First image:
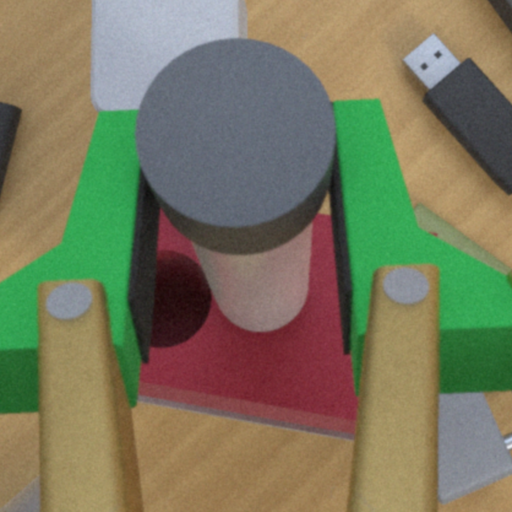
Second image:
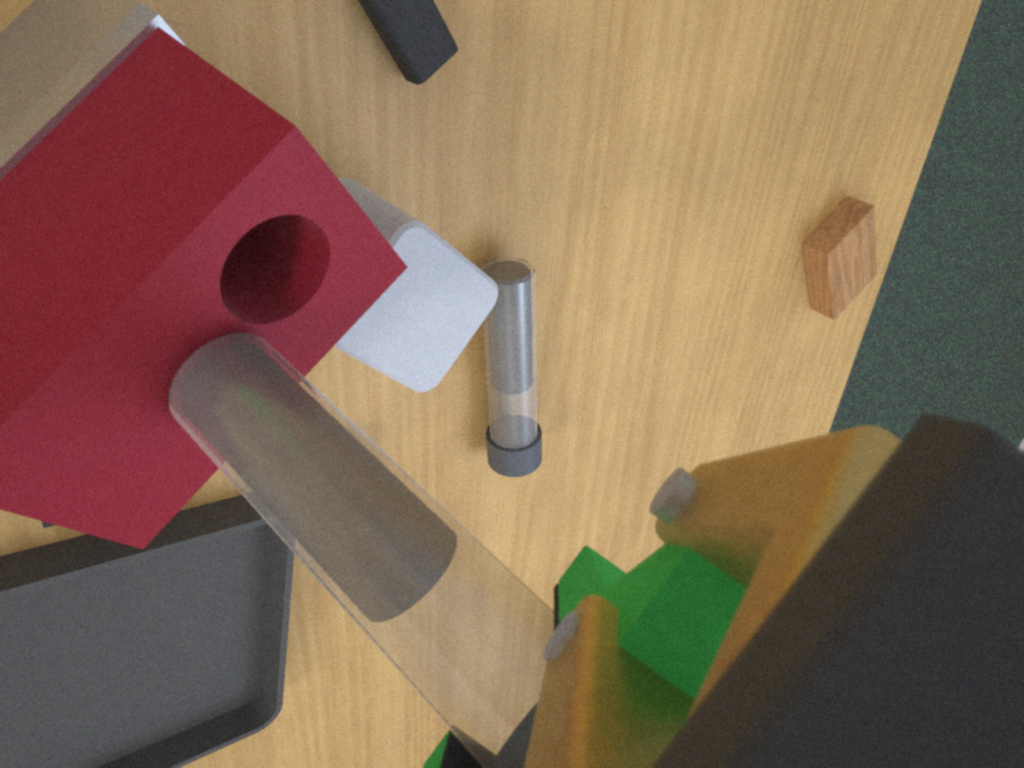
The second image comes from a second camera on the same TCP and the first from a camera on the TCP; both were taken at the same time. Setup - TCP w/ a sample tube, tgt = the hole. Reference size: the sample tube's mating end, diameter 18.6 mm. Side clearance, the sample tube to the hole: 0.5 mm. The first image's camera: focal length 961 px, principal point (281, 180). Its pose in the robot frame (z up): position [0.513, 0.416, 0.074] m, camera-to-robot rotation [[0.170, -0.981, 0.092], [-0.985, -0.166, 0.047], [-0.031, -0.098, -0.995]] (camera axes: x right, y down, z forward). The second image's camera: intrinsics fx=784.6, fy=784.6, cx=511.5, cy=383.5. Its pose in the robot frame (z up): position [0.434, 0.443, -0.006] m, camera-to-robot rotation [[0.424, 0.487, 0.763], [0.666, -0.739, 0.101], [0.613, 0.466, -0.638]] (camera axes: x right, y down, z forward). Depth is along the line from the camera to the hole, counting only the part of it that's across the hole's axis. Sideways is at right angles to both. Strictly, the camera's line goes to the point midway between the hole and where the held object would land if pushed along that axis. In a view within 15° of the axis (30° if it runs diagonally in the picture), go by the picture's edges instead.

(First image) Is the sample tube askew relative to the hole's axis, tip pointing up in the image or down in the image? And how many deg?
0°

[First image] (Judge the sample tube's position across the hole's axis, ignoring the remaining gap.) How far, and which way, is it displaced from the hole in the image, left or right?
19.6 mm right

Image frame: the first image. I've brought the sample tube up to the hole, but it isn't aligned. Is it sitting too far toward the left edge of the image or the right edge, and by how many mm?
The right edge, 19.6 mm

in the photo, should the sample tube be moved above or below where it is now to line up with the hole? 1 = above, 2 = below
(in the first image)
2

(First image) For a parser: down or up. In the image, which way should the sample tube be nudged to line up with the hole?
down
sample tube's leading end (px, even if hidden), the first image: (260, 285)
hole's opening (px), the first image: (162, 298)
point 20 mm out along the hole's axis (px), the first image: (149, 277)
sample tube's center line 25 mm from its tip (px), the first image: (256, 256)
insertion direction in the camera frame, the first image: [0.00, 0.30, 0.95]
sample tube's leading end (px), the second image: (221, 379)
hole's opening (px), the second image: (277, 271)
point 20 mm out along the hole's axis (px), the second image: (352, 338)
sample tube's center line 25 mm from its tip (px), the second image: (311, 471)
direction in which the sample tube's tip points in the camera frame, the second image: [-0.70, -0.54, 0.47]
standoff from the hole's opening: 1.9 mm
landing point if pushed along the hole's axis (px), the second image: (215, 372)
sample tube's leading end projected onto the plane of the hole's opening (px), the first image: (261, 287)
